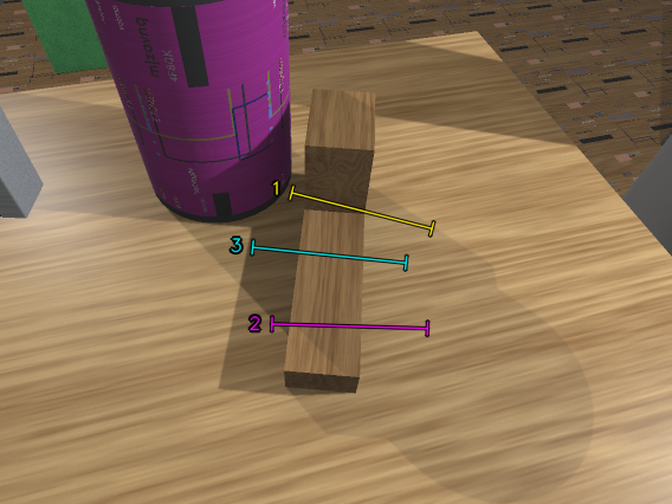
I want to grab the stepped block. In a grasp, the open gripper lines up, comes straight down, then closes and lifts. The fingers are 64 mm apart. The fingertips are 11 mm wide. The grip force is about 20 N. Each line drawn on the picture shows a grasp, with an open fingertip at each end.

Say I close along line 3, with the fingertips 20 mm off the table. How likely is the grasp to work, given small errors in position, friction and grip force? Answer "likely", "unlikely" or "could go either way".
unlikely
